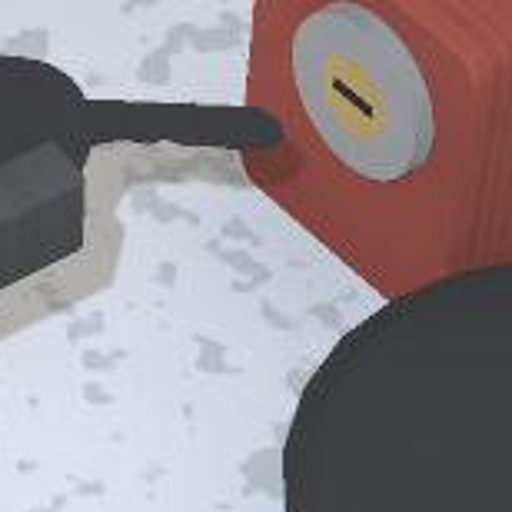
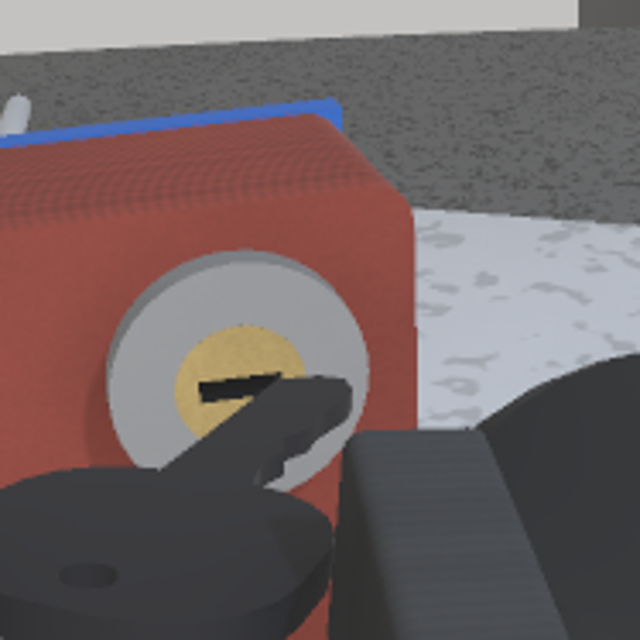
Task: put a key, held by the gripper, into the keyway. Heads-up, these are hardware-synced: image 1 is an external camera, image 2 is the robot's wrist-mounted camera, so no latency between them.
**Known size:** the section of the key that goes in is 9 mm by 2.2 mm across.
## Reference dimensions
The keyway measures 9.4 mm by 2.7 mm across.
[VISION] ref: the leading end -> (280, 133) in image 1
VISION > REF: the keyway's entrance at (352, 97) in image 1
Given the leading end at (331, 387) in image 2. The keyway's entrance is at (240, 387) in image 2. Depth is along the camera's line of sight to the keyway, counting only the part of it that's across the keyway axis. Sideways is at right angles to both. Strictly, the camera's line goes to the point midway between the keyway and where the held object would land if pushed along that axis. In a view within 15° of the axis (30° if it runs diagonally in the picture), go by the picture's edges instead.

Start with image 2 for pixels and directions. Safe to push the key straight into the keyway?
No. Tilt the key's rear end 24° right and 22° to the far side, pivoting on its leading end. Turn it 4° counterclockwise, as seen from its rear end. Shift the key 8 mm left and 6 mm to the far side. Then guide it straight in.
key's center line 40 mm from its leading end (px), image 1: (34, 121)
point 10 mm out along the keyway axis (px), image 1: (306, 124)
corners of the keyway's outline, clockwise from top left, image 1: (334, 75), (372, 107), (371, 119), (332, 87)
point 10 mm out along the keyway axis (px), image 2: (257, 427)
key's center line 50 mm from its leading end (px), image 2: (99, 588)
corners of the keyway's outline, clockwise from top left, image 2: (198, 382), (281, 371), (282, 392), (200, 403)
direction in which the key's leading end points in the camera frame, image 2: [0.46, -0.13, 0.88]
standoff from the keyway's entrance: 21 mm
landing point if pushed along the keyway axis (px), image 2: (286, 307)
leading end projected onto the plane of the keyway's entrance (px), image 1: (380, 76)
